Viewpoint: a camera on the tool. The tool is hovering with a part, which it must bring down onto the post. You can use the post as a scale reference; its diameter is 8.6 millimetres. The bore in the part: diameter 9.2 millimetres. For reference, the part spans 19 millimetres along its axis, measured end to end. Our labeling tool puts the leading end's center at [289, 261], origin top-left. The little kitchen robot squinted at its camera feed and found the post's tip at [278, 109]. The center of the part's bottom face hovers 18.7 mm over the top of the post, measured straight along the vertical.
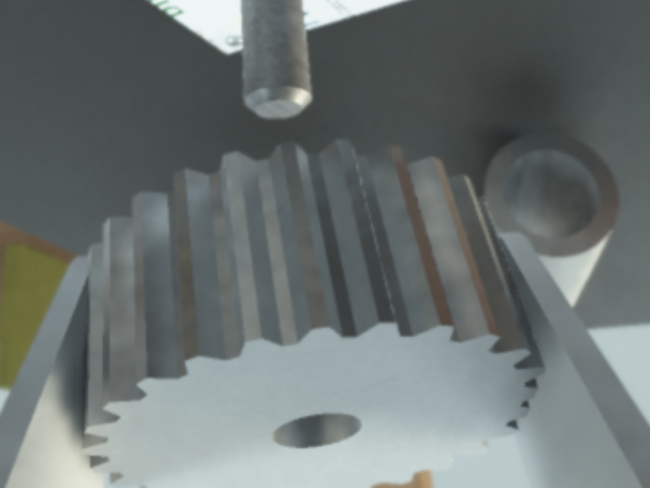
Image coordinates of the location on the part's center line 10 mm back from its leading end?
[303, 345]
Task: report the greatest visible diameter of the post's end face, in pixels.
47
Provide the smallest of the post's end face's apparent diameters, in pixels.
18
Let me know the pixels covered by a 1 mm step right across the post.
7.9
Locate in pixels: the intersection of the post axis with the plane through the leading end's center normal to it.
[288, 259]
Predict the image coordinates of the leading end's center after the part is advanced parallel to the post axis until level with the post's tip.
[279, 112]
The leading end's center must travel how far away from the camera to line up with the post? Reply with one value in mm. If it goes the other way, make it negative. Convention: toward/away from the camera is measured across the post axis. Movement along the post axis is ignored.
-1.0
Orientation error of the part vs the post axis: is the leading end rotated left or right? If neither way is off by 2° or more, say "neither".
left
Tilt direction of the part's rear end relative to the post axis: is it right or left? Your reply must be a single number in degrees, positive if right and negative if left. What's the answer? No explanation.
5.2
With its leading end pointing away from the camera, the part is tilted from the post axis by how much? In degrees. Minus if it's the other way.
15.4
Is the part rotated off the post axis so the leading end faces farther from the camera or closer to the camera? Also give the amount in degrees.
15.4° farther
